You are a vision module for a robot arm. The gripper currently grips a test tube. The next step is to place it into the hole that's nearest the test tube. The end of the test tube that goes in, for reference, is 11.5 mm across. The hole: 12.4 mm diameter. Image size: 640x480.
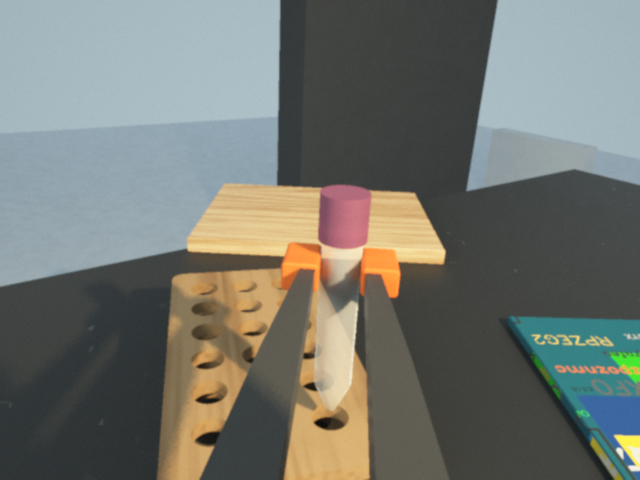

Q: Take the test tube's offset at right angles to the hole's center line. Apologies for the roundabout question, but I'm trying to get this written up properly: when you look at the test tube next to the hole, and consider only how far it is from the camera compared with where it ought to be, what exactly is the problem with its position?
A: It's too close to the camera
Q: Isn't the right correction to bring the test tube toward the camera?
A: No
